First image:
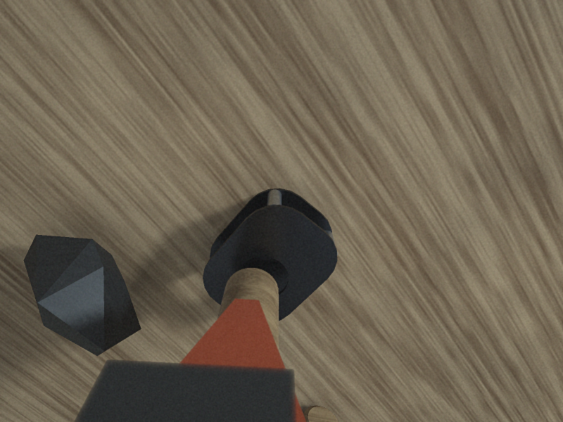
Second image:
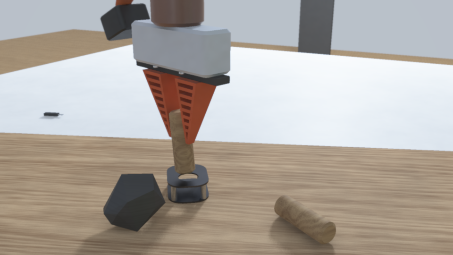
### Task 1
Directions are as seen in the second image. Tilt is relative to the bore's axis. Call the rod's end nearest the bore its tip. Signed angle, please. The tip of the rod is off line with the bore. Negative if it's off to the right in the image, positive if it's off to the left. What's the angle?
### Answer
-4.2°
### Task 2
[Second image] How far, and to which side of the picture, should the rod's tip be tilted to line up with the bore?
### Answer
4.2° to the left
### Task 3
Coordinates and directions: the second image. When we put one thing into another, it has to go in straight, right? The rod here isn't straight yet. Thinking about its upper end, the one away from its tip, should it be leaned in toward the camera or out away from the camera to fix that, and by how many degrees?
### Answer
In toward the camera, 5.3 degrees.
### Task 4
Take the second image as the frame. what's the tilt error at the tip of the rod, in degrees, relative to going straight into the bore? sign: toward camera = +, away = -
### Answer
+5.3°
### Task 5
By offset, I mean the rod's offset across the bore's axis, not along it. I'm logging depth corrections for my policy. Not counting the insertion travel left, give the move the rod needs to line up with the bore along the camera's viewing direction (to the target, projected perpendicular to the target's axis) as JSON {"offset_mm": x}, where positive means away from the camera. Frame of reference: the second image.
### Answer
{"offset_mm": 2.3}
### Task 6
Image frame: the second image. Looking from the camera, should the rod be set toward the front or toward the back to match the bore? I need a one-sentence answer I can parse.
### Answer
It should be set toward the back.
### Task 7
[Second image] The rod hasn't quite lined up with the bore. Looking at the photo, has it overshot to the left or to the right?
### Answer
It has overshot to the left.
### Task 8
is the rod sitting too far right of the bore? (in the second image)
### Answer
no
